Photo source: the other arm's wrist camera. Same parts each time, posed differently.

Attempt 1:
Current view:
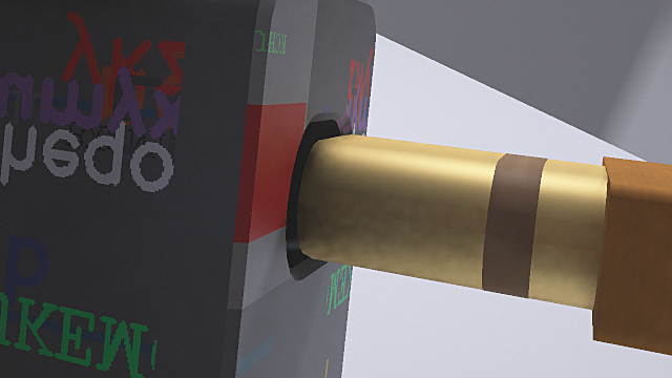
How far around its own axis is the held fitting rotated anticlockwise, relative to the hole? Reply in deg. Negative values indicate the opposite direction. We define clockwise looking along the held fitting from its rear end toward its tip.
0
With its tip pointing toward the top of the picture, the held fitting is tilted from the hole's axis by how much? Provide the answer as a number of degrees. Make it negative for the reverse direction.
0
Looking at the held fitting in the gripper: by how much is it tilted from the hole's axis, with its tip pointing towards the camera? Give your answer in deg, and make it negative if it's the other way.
0
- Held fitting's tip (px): (325, 192)

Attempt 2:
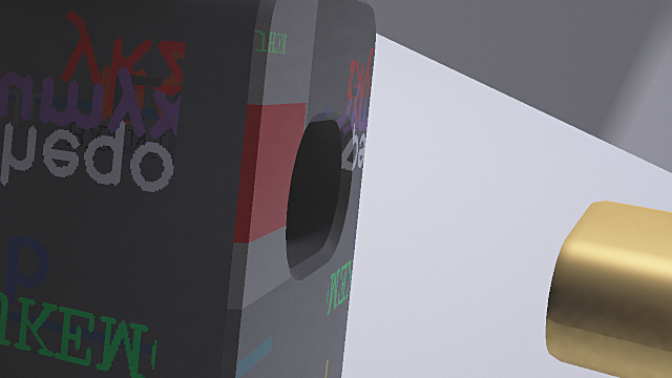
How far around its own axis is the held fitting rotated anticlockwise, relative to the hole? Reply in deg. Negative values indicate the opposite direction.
14
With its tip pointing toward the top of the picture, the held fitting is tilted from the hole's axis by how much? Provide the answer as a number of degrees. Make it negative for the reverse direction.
3
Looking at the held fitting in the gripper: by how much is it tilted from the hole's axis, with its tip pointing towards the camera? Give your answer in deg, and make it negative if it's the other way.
-10
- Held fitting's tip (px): (574, 274)

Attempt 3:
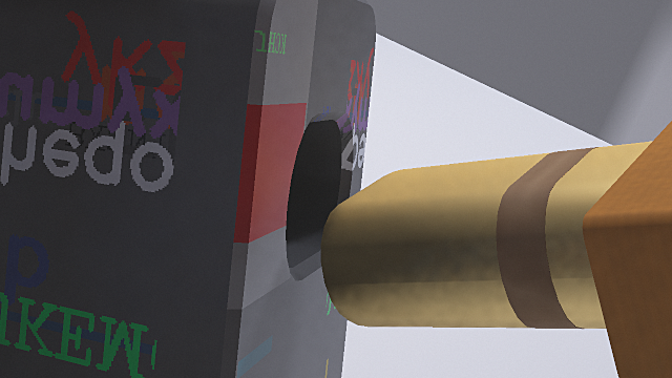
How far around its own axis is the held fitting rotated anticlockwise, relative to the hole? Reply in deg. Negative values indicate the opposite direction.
12
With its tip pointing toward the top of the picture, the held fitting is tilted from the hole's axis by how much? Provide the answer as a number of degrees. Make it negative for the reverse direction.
-12
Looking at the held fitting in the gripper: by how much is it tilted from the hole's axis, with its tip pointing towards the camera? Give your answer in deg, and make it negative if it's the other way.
-20
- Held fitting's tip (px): (375, 244)

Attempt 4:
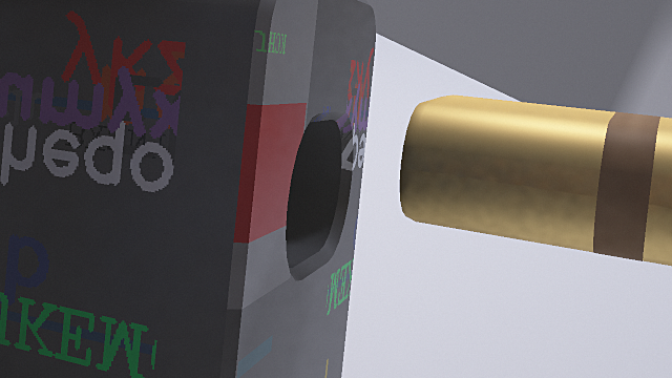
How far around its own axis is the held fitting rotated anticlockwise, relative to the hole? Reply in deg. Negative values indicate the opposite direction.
4
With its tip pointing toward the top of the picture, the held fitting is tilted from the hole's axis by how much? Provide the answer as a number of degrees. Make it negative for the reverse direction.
1
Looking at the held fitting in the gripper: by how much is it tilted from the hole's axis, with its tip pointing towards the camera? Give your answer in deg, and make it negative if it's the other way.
-4
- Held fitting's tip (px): (426, 154)

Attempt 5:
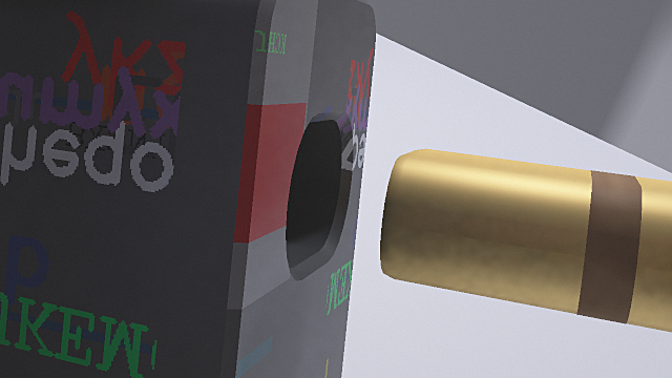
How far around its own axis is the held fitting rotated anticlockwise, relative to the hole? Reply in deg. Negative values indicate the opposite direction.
0
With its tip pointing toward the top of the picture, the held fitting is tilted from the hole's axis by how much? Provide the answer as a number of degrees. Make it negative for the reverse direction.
0
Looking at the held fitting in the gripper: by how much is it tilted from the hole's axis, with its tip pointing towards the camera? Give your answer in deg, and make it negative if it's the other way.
0
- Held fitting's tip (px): (401, 208)

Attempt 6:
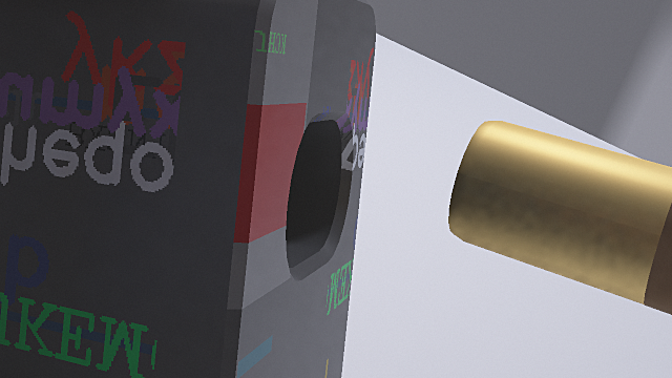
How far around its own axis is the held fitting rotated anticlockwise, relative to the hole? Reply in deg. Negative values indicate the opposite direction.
-8
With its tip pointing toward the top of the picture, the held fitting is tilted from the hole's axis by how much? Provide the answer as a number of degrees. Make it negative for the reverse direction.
10
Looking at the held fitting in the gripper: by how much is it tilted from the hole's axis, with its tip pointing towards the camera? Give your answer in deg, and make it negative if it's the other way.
-9
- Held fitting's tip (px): (483, 181)
